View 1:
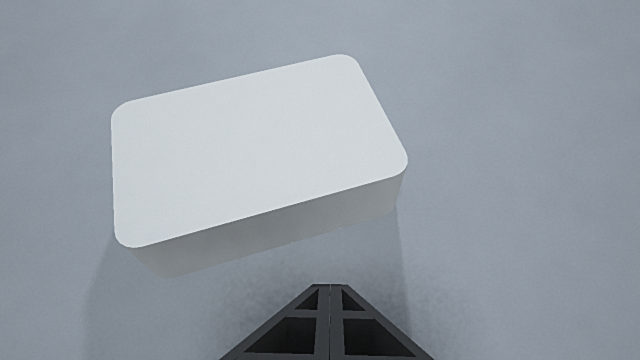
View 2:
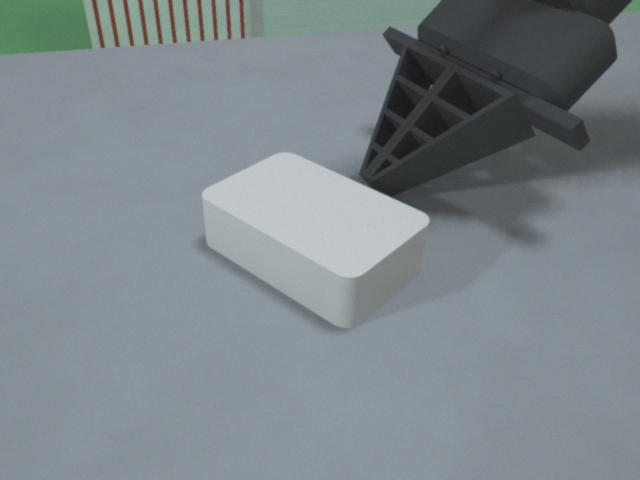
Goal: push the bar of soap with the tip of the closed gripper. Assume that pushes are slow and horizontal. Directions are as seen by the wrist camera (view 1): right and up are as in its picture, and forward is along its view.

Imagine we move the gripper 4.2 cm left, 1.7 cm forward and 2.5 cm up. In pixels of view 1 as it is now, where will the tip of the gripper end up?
(188, 207)

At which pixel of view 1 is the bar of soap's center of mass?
(258, 158)

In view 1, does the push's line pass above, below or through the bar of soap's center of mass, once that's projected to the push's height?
Below it

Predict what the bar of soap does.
It slides, and turns clockwise by about 30° (seen from above).
